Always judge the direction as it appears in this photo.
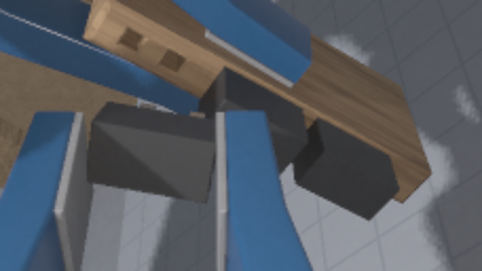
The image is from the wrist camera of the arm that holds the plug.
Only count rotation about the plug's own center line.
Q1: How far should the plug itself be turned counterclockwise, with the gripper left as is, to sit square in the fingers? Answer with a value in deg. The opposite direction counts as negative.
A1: 9.1

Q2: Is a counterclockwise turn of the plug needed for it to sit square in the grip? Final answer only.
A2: Yes
